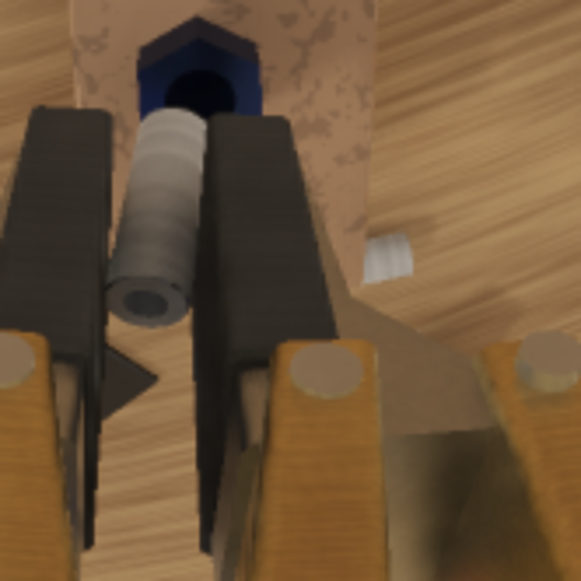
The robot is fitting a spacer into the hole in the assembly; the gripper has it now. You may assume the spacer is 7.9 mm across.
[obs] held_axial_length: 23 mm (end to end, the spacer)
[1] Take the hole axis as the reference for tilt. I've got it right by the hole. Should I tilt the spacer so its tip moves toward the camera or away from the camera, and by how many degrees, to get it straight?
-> Tip away from the camera, 12°

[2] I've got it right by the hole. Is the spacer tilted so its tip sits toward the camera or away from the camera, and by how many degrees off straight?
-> Tip toward the camera, 12°

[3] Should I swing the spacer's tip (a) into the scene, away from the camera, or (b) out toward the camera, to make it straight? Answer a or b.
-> a

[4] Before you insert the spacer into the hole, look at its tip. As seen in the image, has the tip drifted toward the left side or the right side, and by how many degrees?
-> The right side, 8 degrees

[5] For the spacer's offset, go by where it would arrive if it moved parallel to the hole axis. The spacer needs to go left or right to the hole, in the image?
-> Right

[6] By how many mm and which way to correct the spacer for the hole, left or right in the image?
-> 3 mm right
